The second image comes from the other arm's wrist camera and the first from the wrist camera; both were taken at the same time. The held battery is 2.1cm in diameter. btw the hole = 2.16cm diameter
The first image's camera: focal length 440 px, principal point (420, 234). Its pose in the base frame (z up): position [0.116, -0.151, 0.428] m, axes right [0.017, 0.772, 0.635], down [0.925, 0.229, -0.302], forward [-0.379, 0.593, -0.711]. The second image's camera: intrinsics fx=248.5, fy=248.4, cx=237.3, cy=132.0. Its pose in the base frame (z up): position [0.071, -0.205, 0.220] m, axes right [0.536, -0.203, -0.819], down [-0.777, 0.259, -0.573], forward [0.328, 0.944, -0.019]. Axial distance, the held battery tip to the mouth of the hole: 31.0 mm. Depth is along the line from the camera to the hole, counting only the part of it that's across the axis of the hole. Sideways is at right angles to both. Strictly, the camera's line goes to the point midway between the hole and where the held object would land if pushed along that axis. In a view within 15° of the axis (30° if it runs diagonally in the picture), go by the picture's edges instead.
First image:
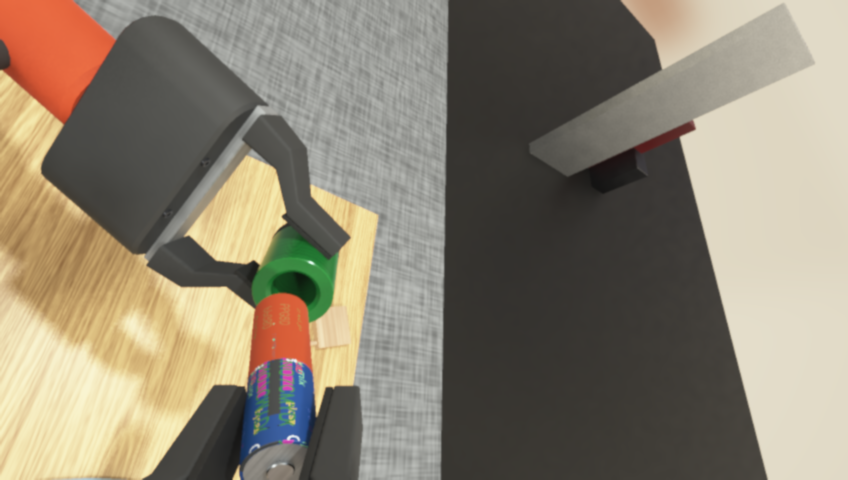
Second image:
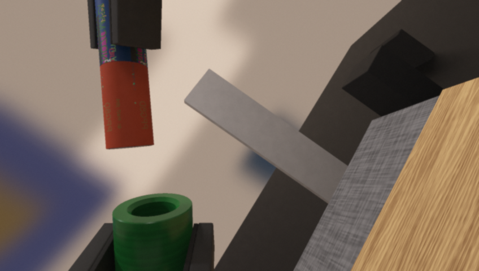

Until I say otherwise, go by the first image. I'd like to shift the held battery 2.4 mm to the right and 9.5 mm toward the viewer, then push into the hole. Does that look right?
No. That move goes the wrong way. Tilt the held battery's back end 10° to the left, pivoting on its tip. Move the held battery 2.4 mm to the right and 9.5 mm away from the viewer. Then guide it straight in.
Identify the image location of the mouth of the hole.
(293, 293)
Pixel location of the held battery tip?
(281, 314)
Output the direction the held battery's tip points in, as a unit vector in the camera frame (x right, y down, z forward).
[-0.27, -0.44, 0.86]
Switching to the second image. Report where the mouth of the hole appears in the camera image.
(154, 205)
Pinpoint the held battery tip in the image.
(130, 147)
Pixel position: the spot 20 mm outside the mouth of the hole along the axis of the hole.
(152, 167)
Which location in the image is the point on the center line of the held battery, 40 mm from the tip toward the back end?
(124, 64)
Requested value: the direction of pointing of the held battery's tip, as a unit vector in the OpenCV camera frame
[0.10, 0.99, -0.04]
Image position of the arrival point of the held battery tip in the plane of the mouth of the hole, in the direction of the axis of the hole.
(133, 210)
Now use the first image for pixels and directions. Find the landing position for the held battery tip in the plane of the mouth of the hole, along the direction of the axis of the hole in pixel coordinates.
(292, 275)
